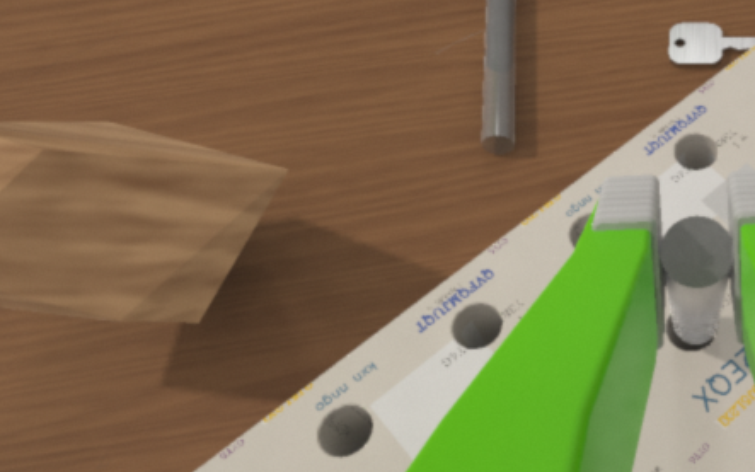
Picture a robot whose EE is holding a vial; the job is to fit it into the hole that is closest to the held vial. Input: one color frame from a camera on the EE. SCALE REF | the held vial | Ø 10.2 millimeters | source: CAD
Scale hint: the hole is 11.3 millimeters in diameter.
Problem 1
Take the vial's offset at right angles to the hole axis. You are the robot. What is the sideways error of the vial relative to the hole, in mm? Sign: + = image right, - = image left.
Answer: +1.0 mm

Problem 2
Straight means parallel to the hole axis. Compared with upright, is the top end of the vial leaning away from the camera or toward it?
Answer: toward
